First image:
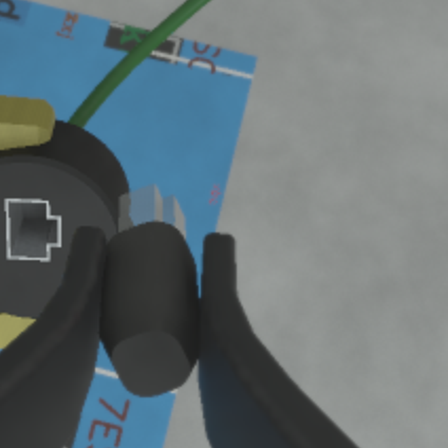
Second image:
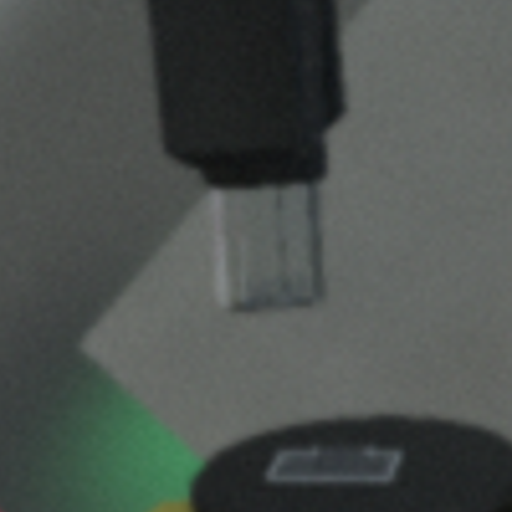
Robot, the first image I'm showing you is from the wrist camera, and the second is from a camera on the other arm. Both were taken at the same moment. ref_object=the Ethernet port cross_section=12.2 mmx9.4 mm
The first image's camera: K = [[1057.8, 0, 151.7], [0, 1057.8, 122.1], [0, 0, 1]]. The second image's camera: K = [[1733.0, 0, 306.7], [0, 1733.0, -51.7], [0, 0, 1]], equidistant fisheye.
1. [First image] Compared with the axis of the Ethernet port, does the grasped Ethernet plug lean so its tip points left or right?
Left
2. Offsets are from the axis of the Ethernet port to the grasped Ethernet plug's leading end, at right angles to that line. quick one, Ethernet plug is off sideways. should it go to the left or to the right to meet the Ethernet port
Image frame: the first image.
to the left
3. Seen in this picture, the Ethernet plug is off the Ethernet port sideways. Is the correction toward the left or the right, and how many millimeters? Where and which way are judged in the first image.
Toward the left, 21 mm
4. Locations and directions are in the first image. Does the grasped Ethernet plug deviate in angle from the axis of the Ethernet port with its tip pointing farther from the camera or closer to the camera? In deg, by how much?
Farther, 1°
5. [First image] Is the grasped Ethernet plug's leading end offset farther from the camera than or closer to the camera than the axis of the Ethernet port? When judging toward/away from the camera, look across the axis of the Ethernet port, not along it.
Closer
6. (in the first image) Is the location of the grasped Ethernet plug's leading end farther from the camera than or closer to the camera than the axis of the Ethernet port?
Closer
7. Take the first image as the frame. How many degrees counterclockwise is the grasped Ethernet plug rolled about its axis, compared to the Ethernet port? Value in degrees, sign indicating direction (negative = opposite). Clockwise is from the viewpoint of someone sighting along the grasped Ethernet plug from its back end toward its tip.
24
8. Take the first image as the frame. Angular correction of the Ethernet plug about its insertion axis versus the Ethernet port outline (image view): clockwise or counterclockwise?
clockwise
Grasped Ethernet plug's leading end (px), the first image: (150, 215)
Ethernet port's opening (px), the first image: (28, 229)
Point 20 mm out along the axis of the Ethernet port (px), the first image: (9, 287)
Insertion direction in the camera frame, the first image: [0.06, -0.41, 0.91]
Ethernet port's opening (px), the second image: (333, 467)
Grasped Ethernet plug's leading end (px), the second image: (271, 304)
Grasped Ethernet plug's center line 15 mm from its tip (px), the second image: (264, 181)
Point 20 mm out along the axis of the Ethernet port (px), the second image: (321, 287)
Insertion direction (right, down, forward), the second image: [0.07, 1.00, 0.05]
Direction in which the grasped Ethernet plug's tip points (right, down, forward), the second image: [0.06, 1.00, -0.01]
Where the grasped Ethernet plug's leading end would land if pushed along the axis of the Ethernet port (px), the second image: (278, 399)
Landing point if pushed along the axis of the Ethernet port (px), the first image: (153, 184)
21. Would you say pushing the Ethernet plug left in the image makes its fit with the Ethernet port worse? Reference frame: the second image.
Yes
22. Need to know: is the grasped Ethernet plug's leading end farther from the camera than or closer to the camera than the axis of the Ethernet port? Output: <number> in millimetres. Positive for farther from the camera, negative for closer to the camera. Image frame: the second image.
26
